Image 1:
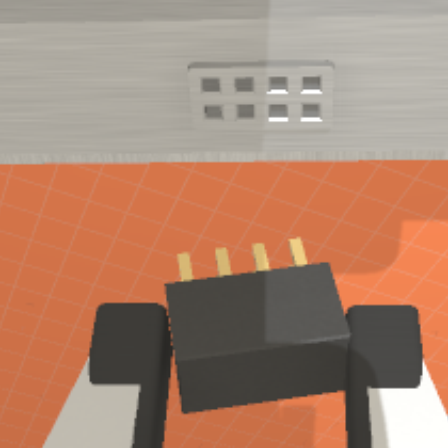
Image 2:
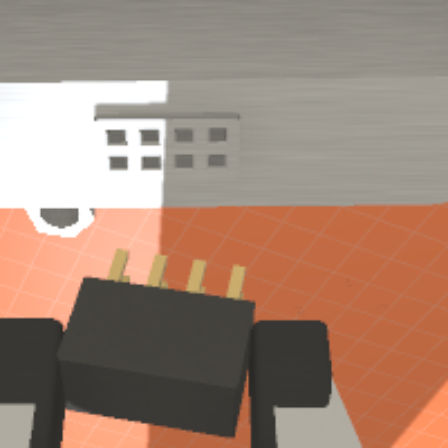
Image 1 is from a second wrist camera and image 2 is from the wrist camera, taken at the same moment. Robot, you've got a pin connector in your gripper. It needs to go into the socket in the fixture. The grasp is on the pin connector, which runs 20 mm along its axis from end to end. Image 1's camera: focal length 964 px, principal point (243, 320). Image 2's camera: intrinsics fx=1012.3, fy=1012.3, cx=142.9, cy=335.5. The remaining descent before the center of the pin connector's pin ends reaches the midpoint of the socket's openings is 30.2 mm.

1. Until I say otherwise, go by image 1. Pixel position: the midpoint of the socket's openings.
(261, 99)
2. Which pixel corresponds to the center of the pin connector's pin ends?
(240, 263)
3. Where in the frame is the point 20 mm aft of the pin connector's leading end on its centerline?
(264, 376)
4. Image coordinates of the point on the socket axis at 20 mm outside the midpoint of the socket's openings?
(258, 187)
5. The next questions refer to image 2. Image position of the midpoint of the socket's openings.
(167, 150)
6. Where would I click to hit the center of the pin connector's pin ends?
(180, 274)
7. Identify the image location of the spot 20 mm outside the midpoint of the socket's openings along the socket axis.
(164, 243)
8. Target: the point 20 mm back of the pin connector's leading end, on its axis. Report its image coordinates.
(147, 399)
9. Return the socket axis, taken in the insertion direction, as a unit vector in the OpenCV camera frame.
[0.03, -0.77, 0.64]
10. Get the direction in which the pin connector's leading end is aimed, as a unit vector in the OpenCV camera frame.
[0.22, -0.77, 0.59]
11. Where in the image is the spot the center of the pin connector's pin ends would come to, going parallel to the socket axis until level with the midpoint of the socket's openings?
(182, 126)
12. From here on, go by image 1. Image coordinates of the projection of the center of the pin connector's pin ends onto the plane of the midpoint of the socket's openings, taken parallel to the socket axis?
(247, 123)
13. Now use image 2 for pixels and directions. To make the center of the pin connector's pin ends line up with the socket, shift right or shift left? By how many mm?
Left, 2.2 mm
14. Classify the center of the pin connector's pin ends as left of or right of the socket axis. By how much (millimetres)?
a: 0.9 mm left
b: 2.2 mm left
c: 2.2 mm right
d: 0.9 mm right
c
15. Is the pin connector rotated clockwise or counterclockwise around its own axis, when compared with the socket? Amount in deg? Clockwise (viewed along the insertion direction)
Clockwise, 0.8°
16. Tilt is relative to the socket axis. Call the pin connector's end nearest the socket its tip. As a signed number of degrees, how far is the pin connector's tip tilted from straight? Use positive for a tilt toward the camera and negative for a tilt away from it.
+1.9°
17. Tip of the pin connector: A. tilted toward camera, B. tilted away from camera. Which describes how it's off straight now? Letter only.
A
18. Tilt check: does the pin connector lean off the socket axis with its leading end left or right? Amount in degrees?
Right, 10.8°
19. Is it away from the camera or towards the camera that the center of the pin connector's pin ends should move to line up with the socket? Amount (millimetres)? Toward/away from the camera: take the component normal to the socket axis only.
Away, 4.6 mm
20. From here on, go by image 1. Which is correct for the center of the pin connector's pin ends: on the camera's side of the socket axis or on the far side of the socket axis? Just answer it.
Far side
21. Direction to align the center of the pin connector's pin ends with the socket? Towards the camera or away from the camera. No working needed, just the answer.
Towards
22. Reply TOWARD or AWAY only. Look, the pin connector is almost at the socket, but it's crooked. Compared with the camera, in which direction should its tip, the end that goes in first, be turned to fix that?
TOWARD
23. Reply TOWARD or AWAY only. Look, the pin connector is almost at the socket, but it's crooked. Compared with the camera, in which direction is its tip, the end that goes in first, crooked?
AWAY
